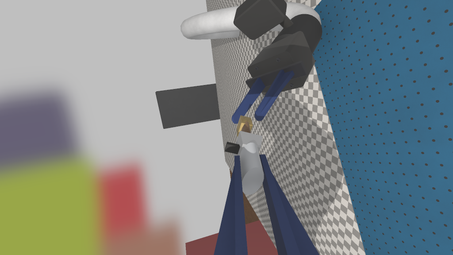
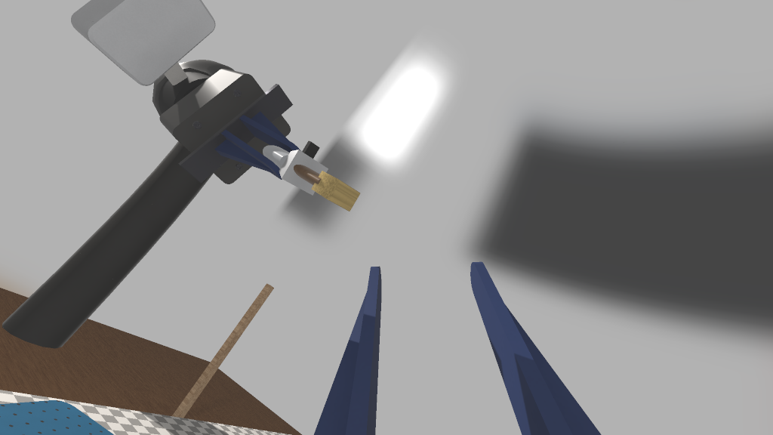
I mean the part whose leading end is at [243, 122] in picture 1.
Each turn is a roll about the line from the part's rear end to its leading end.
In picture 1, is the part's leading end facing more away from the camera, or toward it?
Away

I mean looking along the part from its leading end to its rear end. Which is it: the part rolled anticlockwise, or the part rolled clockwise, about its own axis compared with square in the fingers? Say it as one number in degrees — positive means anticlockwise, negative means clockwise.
18.1

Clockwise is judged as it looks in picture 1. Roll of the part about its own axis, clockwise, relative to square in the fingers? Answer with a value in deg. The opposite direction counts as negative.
18.1

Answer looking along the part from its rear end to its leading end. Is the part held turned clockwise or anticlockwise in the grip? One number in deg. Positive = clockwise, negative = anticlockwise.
18.1

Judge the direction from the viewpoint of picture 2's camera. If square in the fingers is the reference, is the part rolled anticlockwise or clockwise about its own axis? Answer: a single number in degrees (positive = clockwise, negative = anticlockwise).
-18.1
